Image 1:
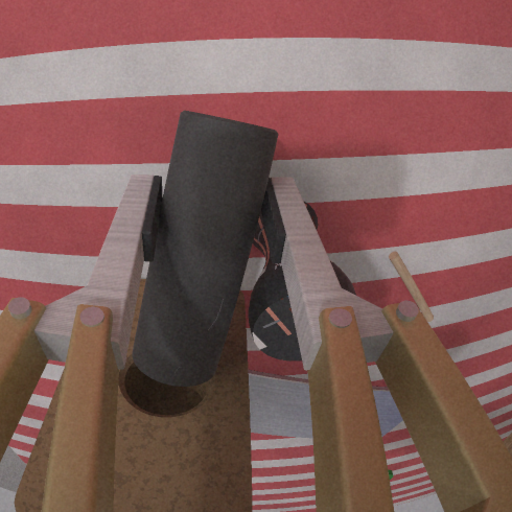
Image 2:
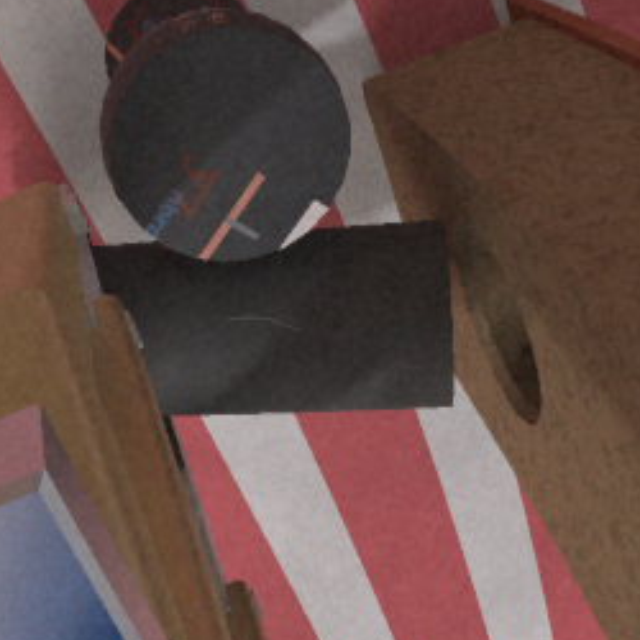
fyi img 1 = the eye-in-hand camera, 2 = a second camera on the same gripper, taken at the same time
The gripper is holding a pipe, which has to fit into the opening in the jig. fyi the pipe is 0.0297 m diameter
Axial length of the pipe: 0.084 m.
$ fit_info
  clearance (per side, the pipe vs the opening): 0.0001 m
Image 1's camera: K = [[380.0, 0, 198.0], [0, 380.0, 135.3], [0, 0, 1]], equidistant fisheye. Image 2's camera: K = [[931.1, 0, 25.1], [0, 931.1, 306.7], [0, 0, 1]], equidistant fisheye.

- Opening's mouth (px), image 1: [166, 377]
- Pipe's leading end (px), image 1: [174, 359]
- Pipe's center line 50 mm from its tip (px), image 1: [205, 228]
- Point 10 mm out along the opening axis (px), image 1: [165, 361]
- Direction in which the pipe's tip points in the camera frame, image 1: [-0.21, 0.98, 0.04]
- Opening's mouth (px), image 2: [496, 323]
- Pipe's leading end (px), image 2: [448, 313]
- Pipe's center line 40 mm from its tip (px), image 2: [207, 326]
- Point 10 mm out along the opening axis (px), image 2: [439, 346]
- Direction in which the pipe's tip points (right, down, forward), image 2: [0.91, -0.06, -0.41]
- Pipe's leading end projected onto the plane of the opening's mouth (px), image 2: [484, 298]
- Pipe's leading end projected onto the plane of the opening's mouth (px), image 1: [175, 369]
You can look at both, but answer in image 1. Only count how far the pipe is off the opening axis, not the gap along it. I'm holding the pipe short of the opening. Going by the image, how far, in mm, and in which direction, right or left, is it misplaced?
3 mm, right
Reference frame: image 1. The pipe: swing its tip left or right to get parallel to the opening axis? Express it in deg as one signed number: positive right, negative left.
12
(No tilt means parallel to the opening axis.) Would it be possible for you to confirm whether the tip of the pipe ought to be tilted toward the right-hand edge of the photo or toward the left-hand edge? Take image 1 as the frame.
It ought to be tilted toward the right-hand edge.
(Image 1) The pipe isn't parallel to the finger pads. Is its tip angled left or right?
Left
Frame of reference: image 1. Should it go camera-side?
Yes.
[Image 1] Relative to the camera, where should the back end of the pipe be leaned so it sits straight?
Toward the camera
